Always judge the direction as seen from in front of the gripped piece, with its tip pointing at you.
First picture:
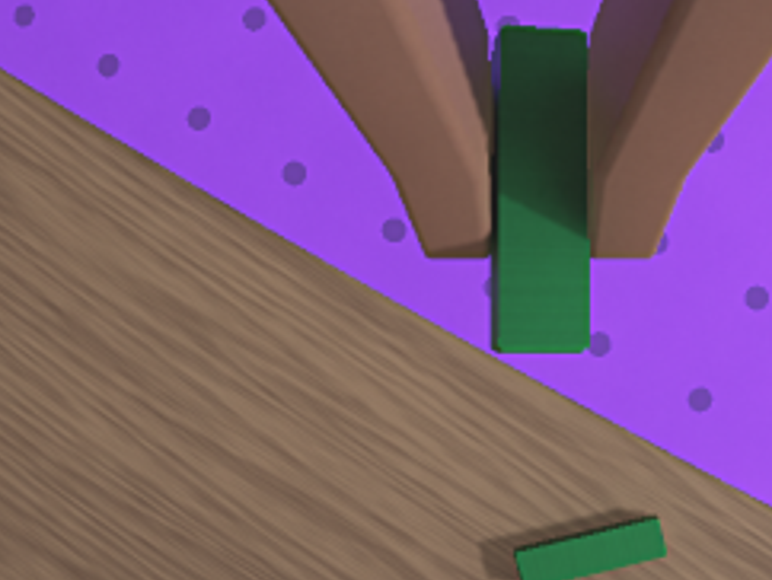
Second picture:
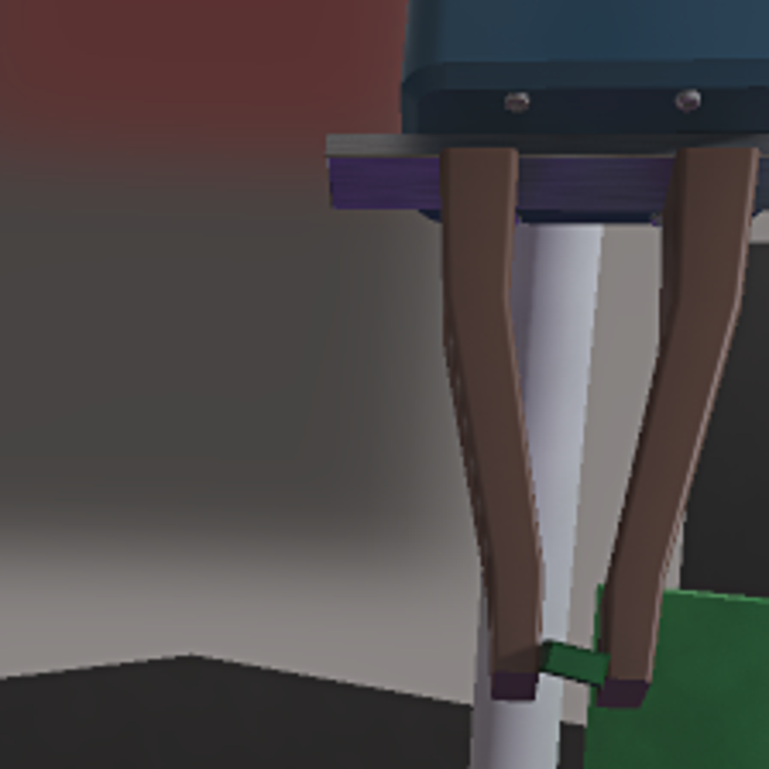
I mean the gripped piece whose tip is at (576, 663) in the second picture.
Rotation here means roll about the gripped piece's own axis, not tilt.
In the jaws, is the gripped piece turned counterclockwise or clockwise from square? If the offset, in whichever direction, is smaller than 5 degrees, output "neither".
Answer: clockwise
